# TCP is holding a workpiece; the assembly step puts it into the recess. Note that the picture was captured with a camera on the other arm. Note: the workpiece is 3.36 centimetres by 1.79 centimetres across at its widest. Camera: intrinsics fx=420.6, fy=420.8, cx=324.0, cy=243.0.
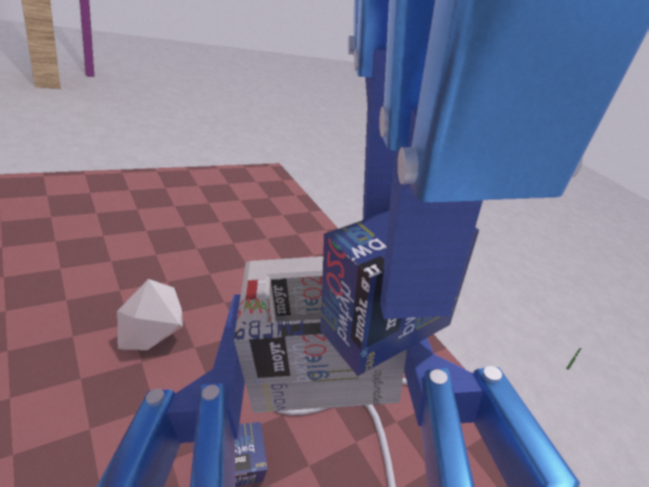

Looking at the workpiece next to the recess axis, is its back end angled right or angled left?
right
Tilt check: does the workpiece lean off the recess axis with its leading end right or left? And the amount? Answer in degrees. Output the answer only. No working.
4° left
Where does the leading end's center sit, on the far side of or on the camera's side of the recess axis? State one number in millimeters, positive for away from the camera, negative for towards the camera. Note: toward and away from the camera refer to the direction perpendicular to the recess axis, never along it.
-15.5
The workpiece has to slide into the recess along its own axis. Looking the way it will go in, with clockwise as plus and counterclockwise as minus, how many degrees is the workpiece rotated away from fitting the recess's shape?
-30°
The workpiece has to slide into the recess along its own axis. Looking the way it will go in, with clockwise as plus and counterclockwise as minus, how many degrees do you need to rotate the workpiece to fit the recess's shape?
+30°
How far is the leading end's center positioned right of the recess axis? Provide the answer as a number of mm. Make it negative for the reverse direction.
19.1
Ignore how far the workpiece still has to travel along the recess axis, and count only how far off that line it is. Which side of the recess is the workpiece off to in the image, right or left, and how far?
Right, 19.1 mm
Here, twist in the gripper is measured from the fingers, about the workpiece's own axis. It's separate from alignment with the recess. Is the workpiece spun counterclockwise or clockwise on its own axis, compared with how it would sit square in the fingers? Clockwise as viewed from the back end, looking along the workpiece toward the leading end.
counterclockwise
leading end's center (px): (386, 328)
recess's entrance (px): (323, 293)
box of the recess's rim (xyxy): [266, 269, 383, 320]
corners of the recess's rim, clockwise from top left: (269, 276), (373, 269), (383, 312), (266, 320)
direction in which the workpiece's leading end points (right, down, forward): [-0.03, 0.80, 0.60]
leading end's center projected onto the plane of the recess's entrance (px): (385, 331)
